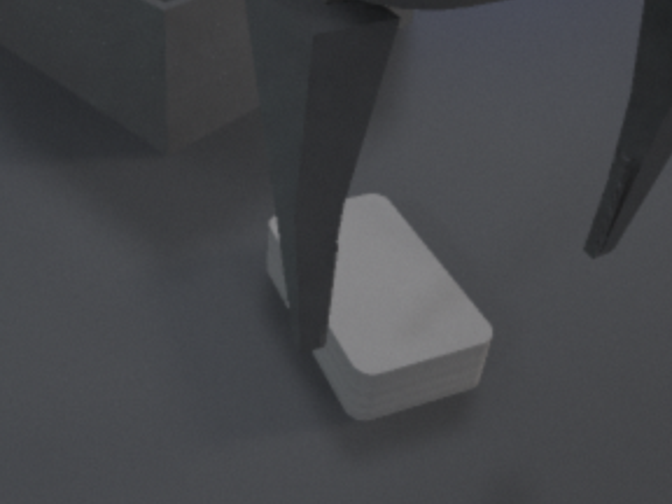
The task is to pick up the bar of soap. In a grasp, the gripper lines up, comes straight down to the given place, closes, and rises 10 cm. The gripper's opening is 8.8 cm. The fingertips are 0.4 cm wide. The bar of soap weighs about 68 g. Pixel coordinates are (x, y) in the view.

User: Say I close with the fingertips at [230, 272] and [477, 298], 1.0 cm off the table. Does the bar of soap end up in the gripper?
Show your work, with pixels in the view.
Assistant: Way in: clear.
The fingers overlap it by 1.2 cm from their tips.
Width at the pads: 5.6 cm
Once gripped, the pads press on it about 25° from head-on.
Weight: about 68 g
Center of mass: [368, 295], 0.5 cm horizontally from the middle of where it's gripped
The pads can hold that.
Answer: Yes
